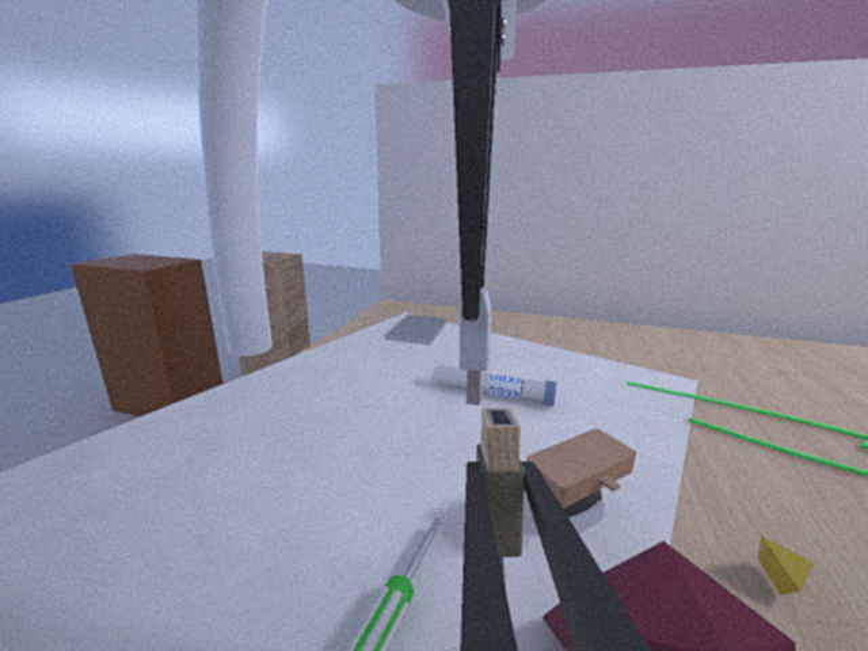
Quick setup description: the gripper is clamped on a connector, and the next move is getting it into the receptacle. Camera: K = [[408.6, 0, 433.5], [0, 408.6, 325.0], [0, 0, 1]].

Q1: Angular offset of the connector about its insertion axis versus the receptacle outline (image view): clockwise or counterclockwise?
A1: clockwise

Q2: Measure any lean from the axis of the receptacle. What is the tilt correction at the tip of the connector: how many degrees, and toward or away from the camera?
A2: 5° toward the camera

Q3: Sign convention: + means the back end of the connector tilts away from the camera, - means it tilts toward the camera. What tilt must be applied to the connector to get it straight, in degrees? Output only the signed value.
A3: +5

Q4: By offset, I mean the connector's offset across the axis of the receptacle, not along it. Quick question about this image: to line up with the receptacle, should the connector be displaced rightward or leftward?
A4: It should be displaced rightward.

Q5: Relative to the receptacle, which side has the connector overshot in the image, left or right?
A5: Left

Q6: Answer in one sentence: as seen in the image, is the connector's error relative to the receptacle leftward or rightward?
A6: Its error is leftward.

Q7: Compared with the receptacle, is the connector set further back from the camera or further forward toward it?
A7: Further back

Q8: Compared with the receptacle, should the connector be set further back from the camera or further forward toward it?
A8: Further forward

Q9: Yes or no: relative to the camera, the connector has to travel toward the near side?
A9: Yes
